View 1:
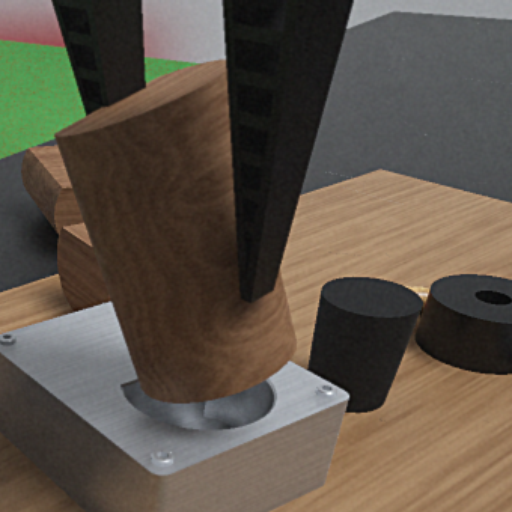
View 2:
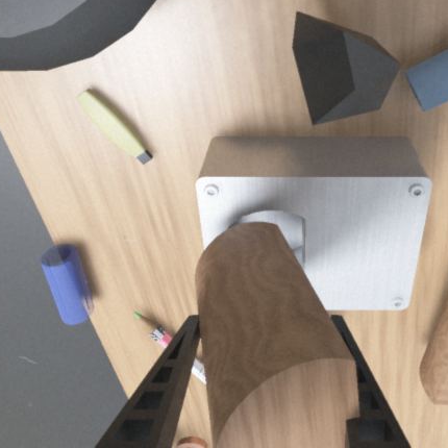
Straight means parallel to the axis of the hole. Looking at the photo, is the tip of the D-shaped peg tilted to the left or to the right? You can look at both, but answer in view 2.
To the left.

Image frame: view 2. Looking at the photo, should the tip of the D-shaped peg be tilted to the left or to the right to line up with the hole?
To the right.

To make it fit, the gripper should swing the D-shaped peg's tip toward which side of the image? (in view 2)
Right

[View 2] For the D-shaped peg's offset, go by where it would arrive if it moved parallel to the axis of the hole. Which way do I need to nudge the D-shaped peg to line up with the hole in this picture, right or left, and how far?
Right, 7.4 mm

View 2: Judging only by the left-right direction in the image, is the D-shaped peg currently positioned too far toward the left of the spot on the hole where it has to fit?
Yes

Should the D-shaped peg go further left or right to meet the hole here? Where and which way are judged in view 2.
right

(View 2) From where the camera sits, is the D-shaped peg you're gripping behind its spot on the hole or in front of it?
In front

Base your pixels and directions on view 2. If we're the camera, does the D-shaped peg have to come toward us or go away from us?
away from us

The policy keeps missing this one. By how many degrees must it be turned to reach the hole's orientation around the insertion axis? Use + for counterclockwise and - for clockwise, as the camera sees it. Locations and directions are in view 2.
-4°

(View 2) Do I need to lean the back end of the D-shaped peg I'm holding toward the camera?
No.
